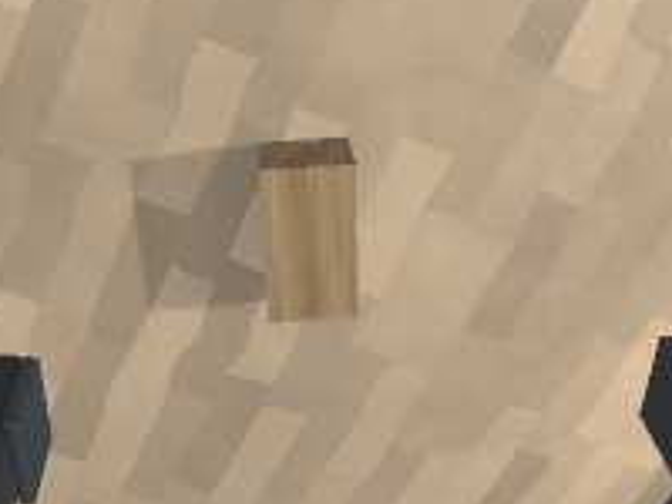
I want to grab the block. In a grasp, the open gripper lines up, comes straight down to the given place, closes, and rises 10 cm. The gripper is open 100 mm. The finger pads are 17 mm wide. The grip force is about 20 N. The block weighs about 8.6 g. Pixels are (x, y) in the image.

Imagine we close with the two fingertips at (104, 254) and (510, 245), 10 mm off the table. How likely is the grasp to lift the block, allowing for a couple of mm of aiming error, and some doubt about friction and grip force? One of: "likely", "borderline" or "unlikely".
likely
